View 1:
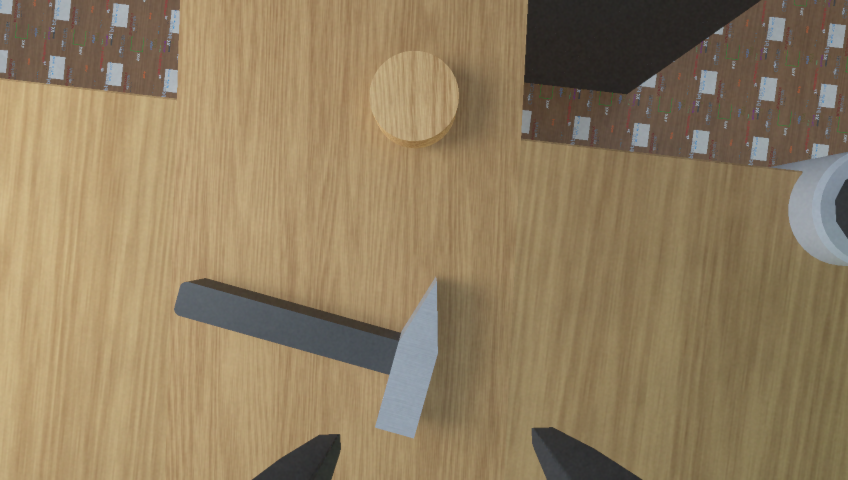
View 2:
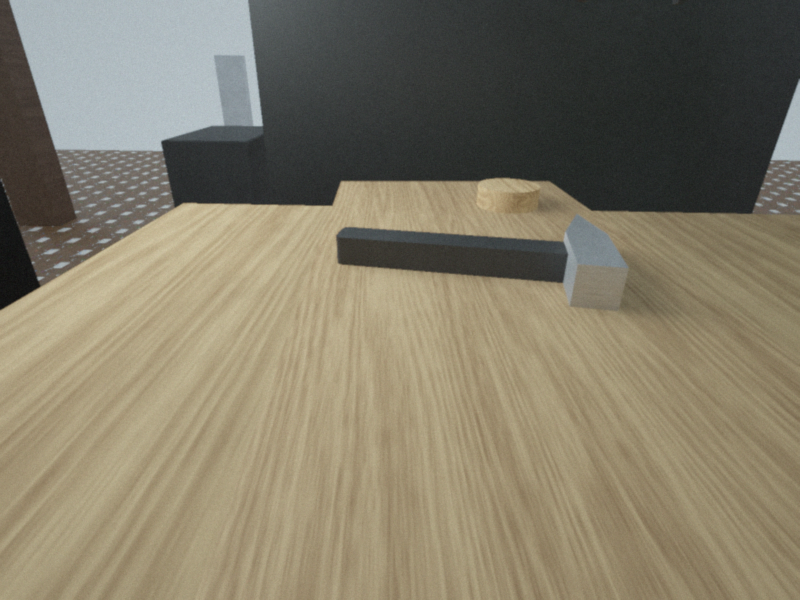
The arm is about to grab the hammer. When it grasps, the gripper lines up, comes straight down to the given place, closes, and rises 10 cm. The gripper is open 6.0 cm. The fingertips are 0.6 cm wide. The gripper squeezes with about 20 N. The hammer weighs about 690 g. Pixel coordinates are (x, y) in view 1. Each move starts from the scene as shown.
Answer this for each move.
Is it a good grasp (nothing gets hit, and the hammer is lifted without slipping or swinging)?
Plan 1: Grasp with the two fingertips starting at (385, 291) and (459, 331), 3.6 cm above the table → No.
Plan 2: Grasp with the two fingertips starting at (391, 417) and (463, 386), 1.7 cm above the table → No.
